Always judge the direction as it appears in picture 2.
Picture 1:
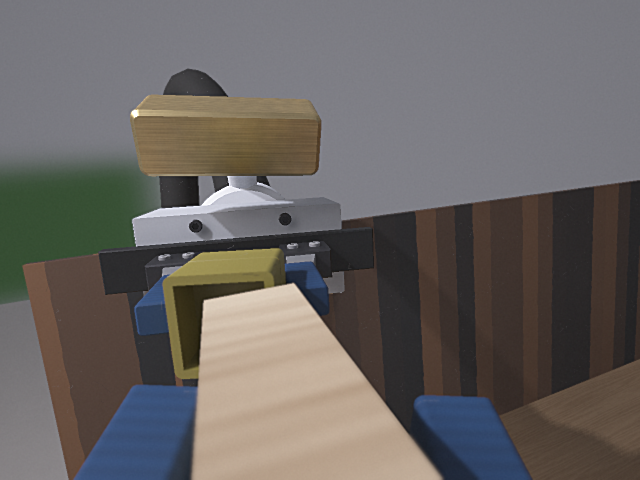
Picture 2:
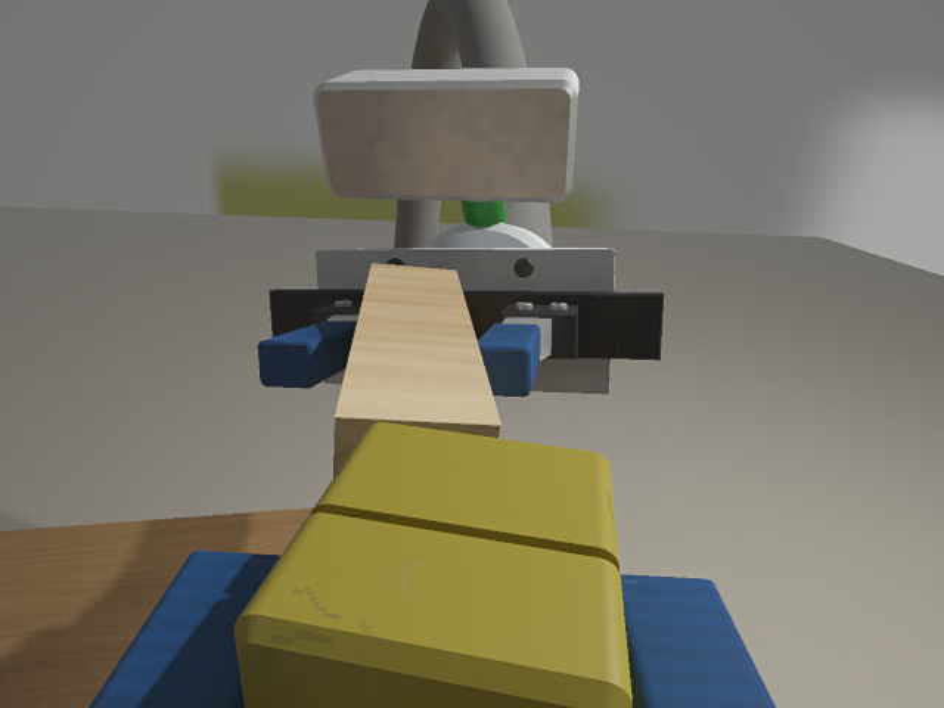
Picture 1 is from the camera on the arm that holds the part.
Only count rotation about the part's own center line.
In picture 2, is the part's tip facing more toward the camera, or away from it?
Toward
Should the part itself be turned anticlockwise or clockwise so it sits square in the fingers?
Anticlockwise
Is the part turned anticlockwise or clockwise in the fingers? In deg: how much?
Clockwise, 9.1°
